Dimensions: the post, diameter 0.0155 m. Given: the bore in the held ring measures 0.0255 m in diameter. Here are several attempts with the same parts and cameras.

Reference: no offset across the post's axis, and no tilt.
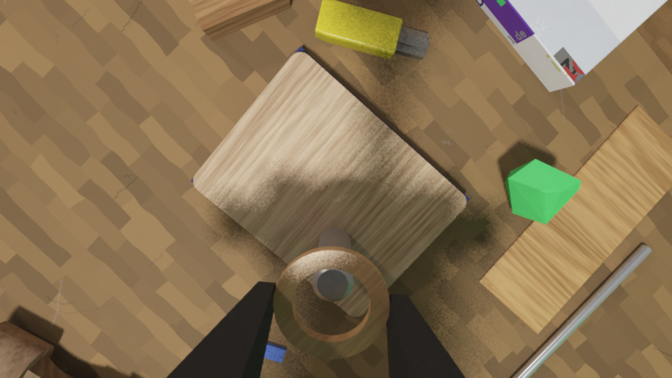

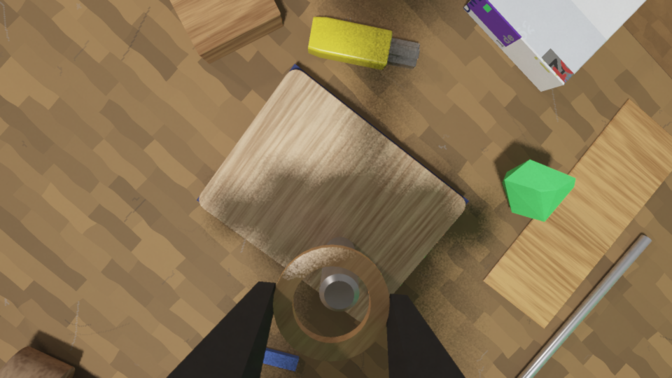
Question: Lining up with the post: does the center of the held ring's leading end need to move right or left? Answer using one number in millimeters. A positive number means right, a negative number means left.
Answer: 2.7

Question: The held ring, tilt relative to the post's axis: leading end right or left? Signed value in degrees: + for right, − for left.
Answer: -3

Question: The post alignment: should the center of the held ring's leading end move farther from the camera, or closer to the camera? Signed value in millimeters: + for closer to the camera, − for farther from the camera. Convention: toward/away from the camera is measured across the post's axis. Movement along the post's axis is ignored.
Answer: -6.1
